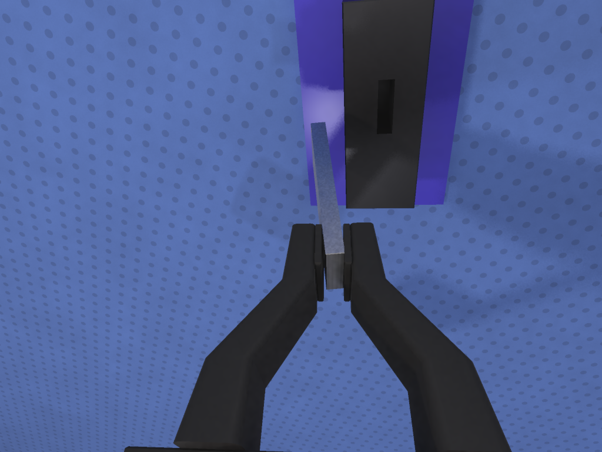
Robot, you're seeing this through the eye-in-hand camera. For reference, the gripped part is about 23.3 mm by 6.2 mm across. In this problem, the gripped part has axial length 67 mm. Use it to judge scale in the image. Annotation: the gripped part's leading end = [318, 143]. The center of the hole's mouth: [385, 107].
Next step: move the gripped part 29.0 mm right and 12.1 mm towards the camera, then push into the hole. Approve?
No. Swing the gripped part's back end 9.2° left and 17.9° towards the camera, pivoting on its tip. Then make that move, and push it straight in.
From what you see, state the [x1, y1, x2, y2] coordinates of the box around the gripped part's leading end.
[310, 121, 325, 163]
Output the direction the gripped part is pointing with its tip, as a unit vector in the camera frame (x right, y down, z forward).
[-0.05, -0.79, 0.61]
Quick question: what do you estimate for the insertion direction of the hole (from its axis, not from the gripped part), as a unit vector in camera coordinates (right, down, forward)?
[0.13, -0.57, 0.81]
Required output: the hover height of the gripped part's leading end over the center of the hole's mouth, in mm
12.9 mm
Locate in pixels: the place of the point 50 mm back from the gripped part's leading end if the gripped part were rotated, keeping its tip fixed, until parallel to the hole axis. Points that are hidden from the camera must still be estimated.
[306, 200]
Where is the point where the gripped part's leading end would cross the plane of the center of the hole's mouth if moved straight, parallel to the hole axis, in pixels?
[320, 133]
